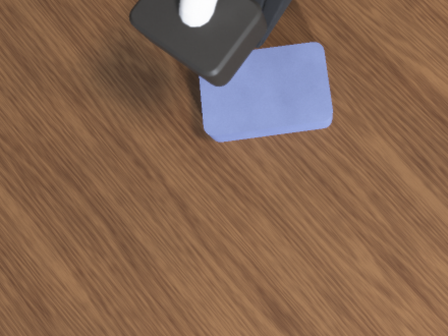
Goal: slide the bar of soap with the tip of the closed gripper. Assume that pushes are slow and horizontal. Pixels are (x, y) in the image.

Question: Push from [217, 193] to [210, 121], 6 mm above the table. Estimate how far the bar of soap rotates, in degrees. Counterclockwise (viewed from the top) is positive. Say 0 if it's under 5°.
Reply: -31
